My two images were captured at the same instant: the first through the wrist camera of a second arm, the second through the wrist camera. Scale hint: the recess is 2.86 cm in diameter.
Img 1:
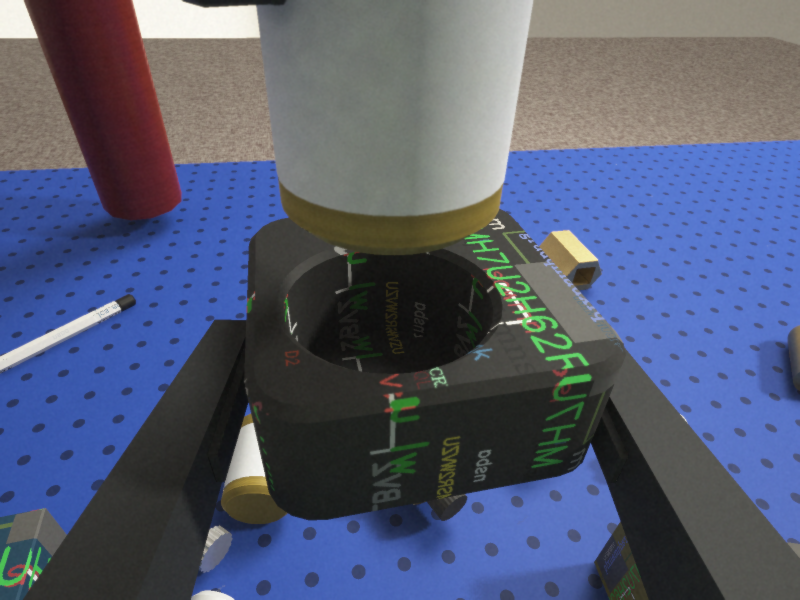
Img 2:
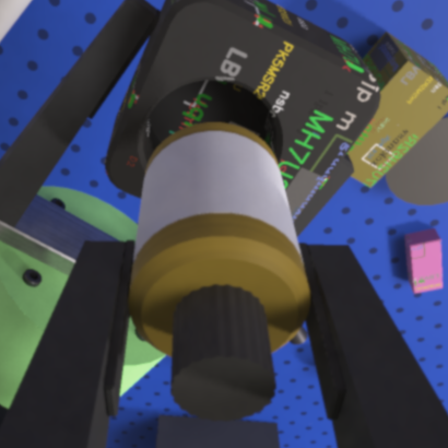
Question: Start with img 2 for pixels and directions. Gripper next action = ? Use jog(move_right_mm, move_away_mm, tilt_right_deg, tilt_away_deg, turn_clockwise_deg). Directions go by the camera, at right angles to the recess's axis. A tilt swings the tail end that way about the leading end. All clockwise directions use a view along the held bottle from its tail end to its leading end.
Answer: jog(0.0, 0.0, 0, 0, 0)
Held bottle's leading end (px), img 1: (390, 209)
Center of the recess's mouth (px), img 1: (388, 294)
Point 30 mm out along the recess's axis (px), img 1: (393, 51)
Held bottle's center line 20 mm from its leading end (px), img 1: (393, 20)
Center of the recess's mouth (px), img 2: (210, 147)
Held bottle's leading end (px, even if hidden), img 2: (211, 178)
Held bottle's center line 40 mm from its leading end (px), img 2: (220, 337)
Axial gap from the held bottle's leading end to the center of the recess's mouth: 13 mm
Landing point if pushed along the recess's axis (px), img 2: (210, 147)
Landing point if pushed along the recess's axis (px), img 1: (388, 294)
